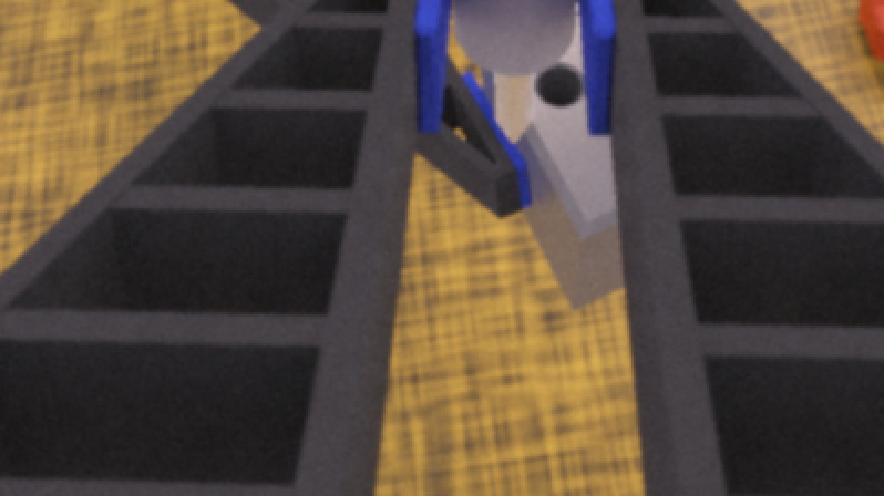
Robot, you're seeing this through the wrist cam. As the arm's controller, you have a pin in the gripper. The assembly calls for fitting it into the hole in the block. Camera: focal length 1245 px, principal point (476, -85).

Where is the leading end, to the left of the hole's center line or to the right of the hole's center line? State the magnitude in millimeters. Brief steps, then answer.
Leading end at (513, 141), hole at (559, 84)
Gap along the axis ≈ 28.8 mm
Pushed straight in, it lands at (512, 244)
Its miss has a component of 40.0 px left
Scale that way ≈ 7.42 px/mm
Offset = 40.0 / 7.42 = 5.4 mm
Answer: 5.4 mm left
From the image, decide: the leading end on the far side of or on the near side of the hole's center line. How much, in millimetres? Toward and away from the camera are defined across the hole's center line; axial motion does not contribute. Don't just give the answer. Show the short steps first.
Leading end at (513, 141), hole at (559, 84)
Gap along the axis ≈ 28.8 mm
Pushed straight in, it lands at (512, 244)
Its miss has a component of 162.1 px to the near side
Scale that way ≈ 6.75 px/mm
Offset = 162.1 / 6.75 = 24.0 mm
Answer: 24.0 mm to the near side
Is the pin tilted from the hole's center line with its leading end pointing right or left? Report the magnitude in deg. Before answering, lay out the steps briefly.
Leading end at (513, 141)
20 mm back along its center line: (514, 46)
If it were straight, that would be at (514, 46)
The difference has a component of 0.0 px left
At about 10.19 px/mm, that's 0.0 / 10.19 = 0.0 mm
Its tail end leans asin(0.0 / 20) = 0° that way
Answer: 0°
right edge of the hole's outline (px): (582, 85)
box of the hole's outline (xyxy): [536, 64, 582, 104]
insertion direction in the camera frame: [0.02, 0.61, 0.79]
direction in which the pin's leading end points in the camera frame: [0.02, 0.61, 0.79]
